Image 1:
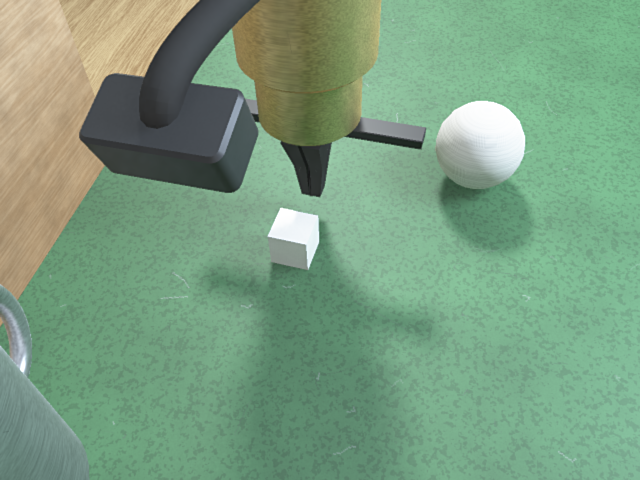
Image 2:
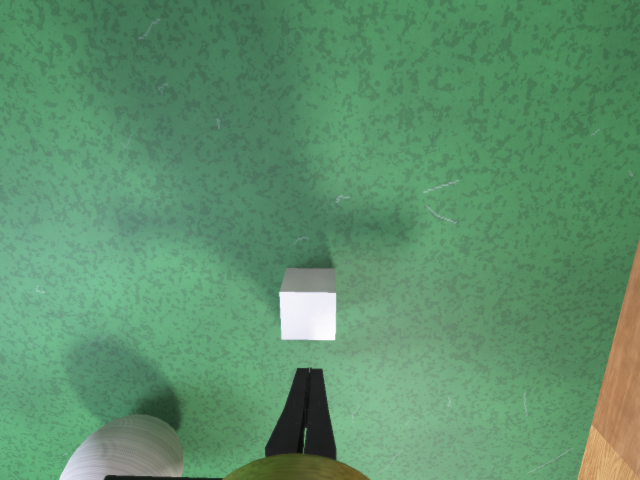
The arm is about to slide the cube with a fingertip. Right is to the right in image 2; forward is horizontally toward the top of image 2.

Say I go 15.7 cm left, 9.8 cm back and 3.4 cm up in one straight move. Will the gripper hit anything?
Yes.
